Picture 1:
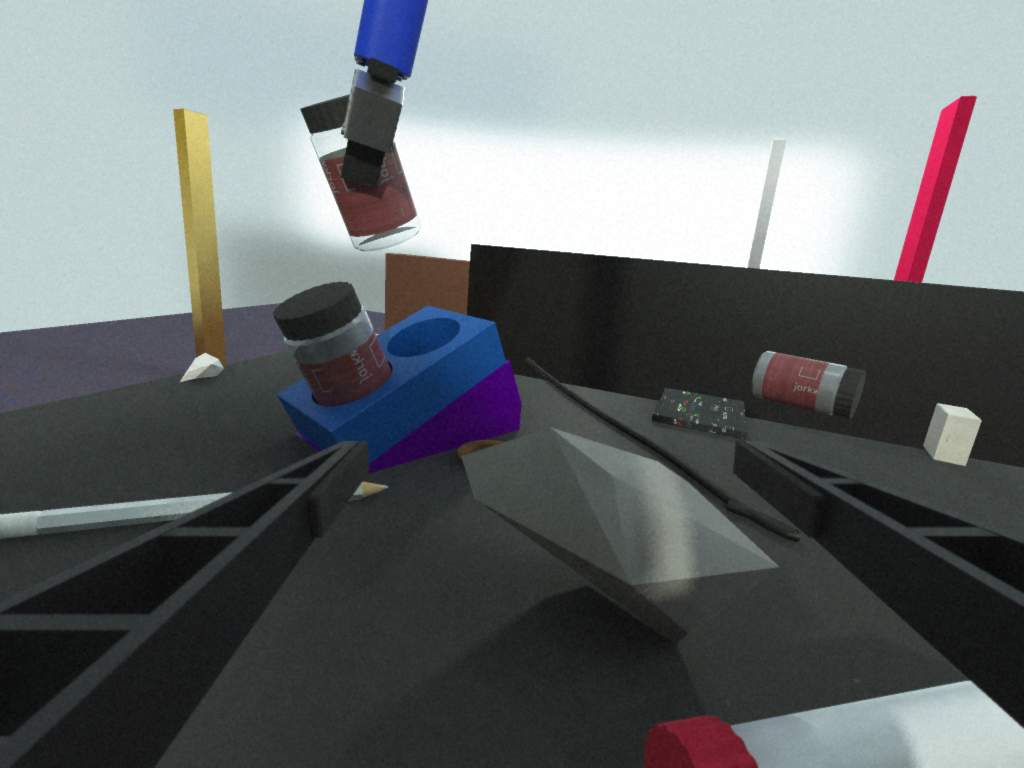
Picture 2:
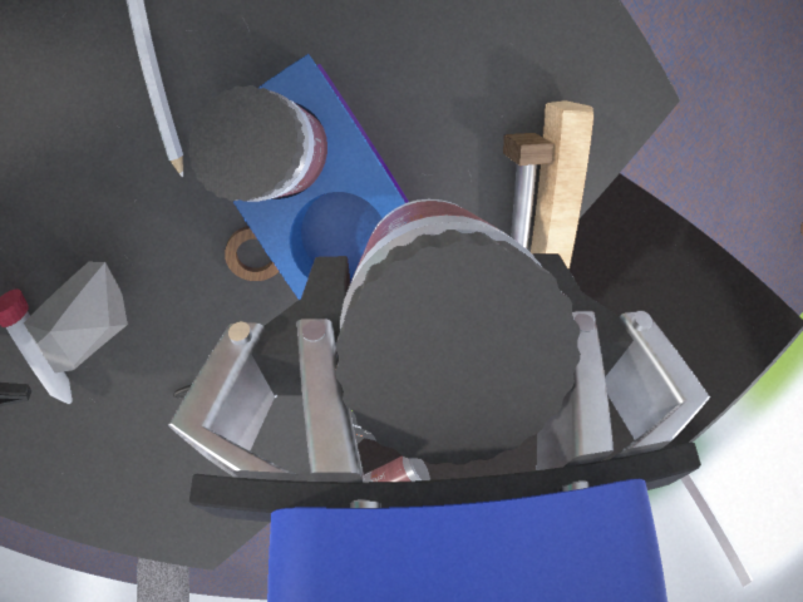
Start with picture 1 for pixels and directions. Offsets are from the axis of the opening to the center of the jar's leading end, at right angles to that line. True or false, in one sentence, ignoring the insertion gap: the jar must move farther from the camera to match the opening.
False, it must not move farther from the camera.
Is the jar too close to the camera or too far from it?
Too far
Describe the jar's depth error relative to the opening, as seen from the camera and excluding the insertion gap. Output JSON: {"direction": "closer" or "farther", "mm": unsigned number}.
{"direction": "farther", "mm": 37}
